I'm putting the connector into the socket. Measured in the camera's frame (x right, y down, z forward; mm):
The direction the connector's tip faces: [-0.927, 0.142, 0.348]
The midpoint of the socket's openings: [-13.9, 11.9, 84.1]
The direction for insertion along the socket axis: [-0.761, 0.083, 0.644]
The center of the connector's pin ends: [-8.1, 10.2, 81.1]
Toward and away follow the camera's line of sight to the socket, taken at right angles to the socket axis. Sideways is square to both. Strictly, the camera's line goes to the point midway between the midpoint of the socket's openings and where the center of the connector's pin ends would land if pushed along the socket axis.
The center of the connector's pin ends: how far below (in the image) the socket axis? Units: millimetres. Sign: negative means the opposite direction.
-1.3

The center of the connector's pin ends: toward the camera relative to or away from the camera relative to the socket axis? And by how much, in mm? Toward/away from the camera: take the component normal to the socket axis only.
away, 1.3 mm

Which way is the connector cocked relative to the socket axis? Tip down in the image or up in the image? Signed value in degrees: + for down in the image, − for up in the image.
6

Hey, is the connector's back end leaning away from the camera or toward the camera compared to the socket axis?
away
